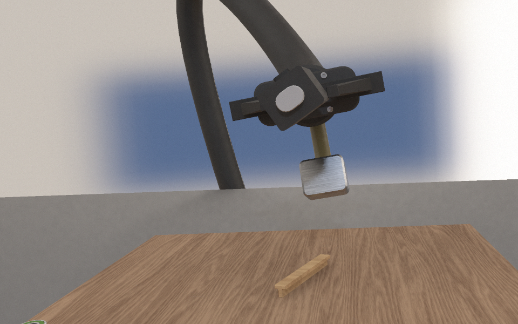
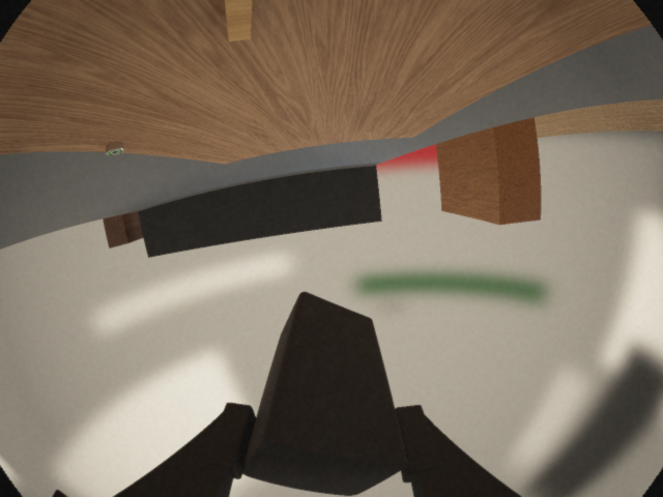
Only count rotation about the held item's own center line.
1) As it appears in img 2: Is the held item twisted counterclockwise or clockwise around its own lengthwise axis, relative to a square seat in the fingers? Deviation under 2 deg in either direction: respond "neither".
Clockwise
